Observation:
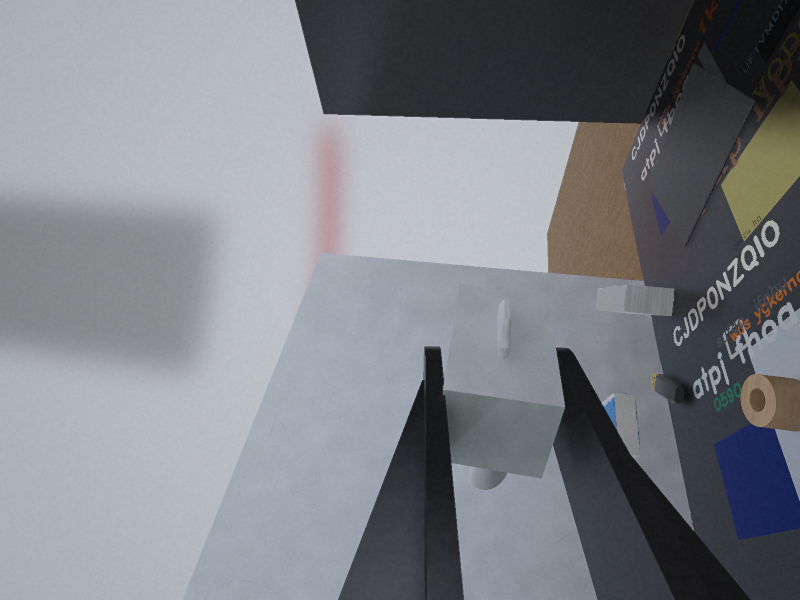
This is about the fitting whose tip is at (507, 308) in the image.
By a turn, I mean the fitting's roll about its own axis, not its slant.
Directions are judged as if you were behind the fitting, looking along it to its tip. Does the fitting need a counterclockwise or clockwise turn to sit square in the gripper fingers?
clockwise
